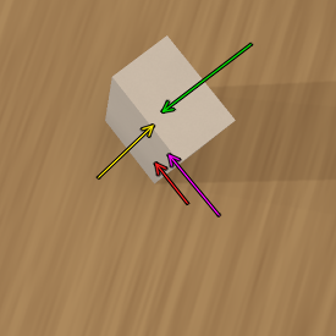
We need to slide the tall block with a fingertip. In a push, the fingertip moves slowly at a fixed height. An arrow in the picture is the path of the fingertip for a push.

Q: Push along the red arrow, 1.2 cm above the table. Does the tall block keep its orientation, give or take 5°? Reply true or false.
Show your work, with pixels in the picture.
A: The push goes from [187, 203] to [156, 163].
In the picture, it goes mostly up.
The center of mass is at [159, 120]. Projected to the push's height, it's at [152, 133].
The push's line passes left of the center of mass.
Pushing up, left of the center of mass, turns it clockwise.
Answer: false
